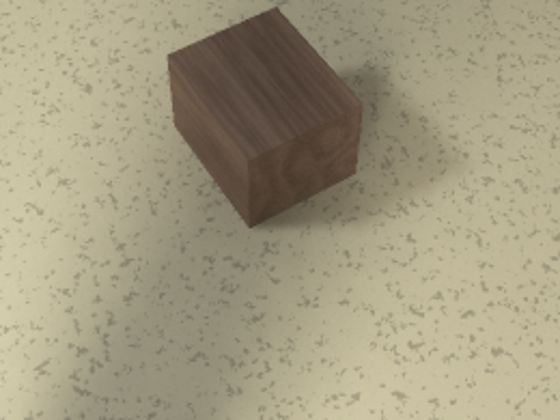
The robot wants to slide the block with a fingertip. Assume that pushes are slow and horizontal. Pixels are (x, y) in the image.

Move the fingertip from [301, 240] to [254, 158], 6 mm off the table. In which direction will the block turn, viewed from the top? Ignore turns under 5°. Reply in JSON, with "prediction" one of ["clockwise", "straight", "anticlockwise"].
{"prediction": "clockwise"}

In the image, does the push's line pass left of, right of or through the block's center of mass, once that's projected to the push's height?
Left of it

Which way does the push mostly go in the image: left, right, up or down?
up
